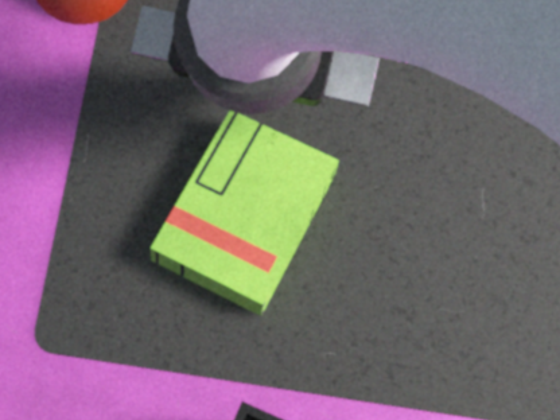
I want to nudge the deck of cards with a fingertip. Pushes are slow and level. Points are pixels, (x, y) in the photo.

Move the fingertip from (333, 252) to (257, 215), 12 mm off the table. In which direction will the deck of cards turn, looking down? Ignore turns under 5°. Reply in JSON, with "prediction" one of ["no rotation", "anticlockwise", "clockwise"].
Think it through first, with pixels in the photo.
In the photo, it goes mostly left.
The center of mass is at (245, 210).
The push's line passes through the center of mass.
Pushing left, through the center of mass, slides it with almost no turn.
Answer: {"prediction": "no rotation"}
